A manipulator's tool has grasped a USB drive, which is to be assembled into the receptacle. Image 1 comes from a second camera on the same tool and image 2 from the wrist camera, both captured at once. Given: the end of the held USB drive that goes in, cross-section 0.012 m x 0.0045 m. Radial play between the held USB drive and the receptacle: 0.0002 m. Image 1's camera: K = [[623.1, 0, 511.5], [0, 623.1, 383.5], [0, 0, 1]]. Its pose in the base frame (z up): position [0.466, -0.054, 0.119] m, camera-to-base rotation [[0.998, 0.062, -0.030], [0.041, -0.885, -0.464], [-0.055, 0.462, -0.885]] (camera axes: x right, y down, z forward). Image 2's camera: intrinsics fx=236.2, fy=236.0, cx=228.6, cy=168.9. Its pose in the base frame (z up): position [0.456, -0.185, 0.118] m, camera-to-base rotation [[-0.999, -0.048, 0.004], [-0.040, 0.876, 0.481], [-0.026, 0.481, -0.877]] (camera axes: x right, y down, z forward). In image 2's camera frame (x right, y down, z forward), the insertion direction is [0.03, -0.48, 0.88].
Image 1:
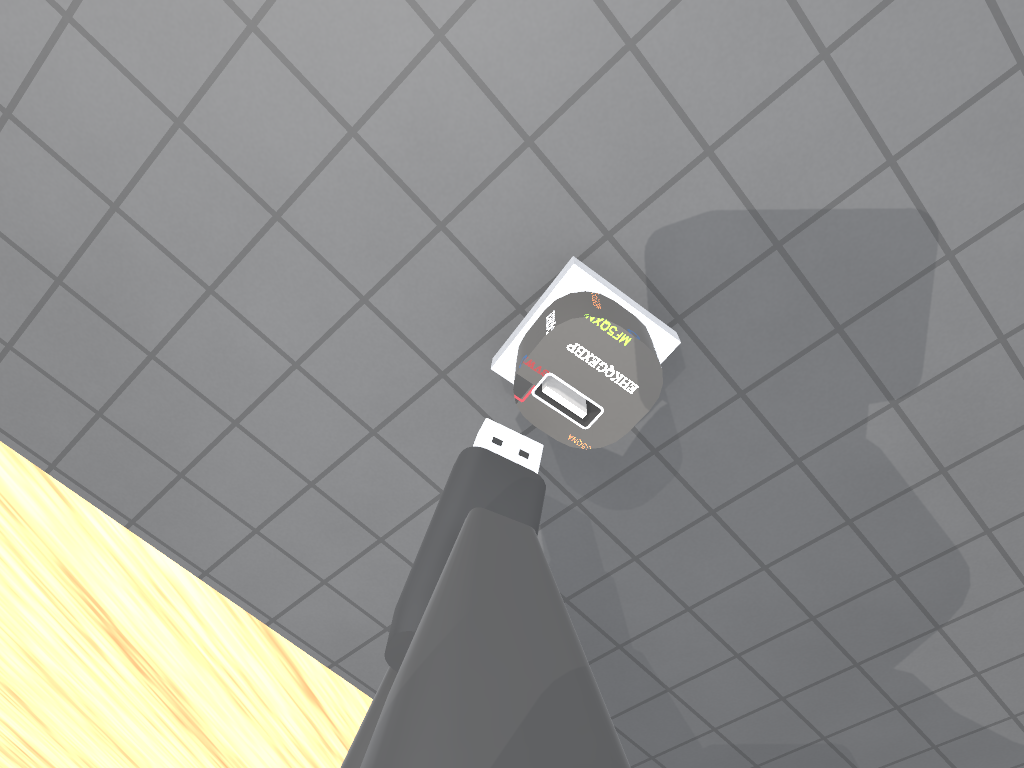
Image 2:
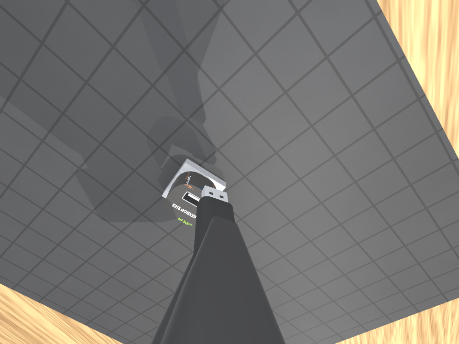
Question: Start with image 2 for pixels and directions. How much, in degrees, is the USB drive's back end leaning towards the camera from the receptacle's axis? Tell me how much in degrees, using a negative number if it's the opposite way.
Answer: 2

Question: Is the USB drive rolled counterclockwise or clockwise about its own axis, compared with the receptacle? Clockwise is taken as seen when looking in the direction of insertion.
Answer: counterclockwise

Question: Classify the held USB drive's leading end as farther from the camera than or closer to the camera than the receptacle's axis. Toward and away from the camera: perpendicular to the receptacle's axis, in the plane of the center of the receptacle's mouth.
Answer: closer

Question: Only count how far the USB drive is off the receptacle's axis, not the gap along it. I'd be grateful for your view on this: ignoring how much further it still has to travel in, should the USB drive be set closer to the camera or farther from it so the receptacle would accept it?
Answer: farther

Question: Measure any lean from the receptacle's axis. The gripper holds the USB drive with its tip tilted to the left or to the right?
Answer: The tip is tilted to the left.

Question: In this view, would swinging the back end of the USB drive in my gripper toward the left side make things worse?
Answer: No
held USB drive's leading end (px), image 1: [510, 439]
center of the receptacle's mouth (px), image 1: [567, 401]
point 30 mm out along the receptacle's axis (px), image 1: [573, 504]
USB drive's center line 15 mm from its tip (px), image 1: [496, 488]
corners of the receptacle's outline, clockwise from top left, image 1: [549, 374], [602, 410], [585, 427], [533, 392]
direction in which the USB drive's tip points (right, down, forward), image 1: [0.16, -0.47, 0.87]
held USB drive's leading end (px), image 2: [214, 192]
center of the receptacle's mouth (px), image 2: [195, 200]
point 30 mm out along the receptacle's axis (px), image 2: [184, 244]
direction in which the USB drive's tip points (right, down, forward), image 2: [-0.08, -0.46, 0.88]
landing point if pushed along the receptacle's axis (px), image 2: [214, 189]
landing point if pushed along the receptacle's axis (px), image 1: [511, 432]
